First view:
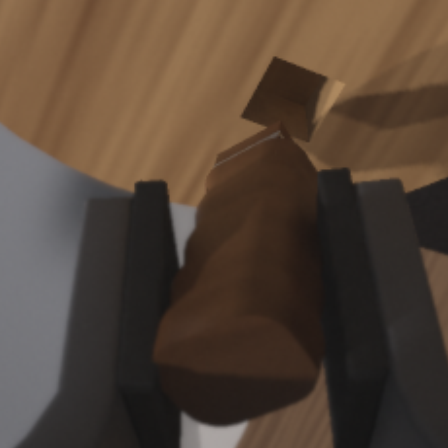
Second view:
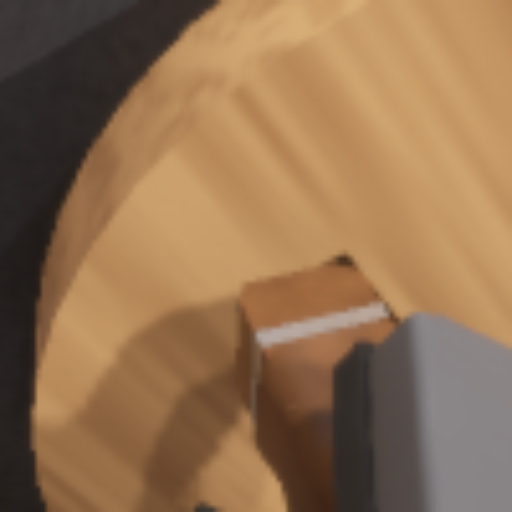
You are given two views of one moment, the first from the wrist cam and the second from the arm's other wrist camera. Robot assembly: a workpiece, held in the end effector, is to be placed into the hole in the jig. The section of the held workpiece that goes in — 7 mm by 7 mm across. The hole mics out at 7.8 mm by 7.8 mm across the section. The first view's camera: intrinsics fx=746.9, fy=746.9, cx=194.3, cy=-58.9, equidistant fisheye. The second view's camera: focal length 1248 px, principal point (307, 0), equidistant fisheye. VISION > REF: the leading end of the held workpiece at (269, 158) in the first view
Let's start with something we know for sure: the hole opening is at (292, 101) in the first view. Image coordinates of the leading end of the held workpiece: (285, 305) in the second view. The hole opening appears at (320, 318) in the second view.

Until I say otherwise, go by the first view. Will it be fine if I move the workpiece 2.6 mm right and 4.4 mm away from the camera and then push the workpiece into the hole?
Not yet. That move goes the wrong way. Swing the workpiece's tail end 4.0° right and 13.4° away from the camera, pivoting on its tip. Turn it 32.4° counterclockwise, as seen from its tail end. Shift the workpiece 2.6 mm right and 4.4 mm towards the camera. Then push it straight in.
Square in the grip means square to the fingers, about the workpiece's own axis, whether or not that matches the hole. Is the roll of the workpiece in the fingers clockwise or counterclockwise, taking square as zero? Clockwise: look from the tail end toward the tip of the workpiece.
counterclockwise
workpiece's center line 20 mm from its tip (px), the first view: (252, 268)
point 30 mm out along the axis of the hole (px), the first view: (312, 342)
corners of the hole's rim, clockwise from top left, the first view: (274, 56), (345, 84), (309, 142), (239, 117)
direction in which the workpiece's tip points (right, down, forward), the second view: [-0.36, -0.52, 0.78]
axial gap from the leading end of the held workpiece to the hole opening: 3.3 mm
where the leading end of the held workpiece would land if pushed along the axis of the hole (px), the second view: (279, 266)
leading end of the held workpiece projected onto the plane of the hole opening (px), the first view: (268, 139)
